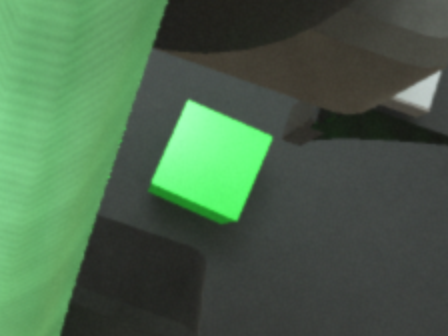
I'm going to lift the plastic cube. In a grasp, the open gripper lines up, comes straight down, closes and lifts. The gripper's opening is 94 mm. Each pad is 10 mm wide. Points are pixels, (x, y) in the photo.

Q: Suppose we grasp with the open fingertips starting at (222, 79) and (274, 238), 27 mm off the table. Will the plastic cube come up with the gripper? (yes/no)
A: no
